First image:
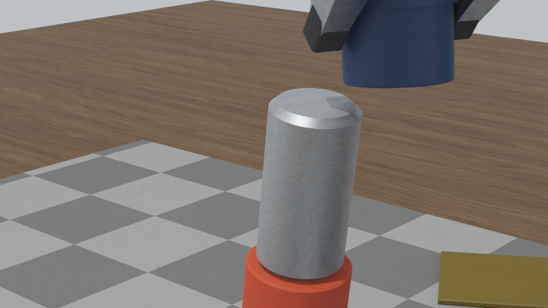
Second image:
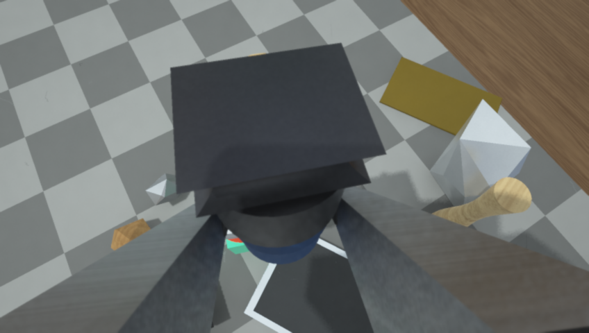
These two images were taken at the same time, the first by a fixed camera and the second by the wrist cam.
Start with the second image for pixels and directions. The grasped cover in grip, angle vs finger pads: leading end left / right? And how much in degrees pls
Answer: 0.0°

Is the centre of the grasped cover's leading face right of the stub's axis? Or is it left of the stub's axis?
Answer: Right

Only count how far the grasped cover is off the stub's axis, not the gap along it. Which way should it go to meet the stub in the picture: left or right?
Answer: Left

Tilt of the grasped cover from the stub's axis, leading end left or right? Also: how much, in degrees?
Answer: Right, 2.6°

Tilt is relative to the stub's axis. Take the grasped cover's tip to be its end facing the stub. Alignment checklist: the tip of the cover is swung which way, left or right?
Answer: right

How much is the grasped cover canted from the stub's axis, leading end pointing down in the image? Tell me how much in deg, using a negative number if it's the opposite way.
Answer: 16.0

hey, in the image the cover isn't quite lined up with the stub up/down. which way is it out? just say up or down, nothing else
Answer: down

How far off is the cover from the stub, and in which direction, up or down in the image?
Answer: 6.3 mm down
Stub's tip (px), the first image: [316, 102]
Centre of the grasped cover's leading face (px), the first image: [398, 80]
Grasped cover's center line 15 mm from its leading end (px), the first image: [396, 22]
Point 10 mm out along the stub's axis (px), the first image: [319, 66]
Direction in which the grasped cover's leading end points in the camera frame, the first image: [0.05, 0.98, 0.19]
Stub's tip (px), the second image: [227, 205]
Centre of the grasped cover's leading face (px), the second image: [280, 222]
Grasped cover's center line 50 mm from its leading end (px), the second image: [274, 147]
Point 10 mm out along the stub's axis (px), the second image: [223, 202]
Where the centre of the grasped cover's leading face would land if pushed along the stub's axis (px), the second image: [280, 222]
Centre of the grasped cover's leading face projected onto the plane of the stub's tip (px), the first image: [394, 108]

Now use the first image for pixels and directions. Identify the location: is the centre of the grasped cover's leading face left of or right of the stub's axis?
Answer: Right

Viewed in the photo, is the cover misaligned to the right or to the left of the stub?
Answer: Right

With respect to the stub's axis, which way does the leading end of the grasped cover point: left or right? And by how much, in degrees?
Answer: Right, 8.9°

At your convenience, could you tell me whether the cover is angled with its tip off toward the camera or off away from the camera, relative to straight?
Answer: Toward

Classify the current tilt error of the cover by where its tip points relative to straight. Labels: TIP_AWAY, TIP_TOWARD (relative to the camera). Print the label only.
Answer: TIP_TOWARD
